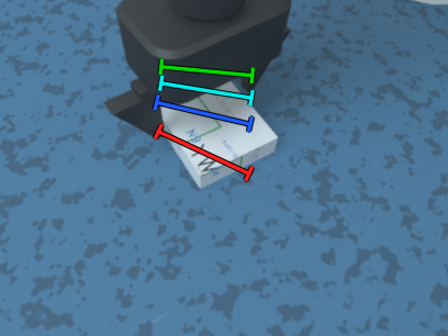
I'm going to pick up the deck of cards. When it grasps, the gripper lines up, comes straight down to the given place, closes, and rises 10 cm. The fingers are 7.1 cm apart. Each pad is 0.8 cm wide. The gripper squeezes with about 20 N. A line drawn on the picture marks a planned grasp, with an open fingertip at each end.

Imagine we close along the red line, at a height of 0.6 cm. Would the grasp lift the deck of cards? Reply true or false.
false
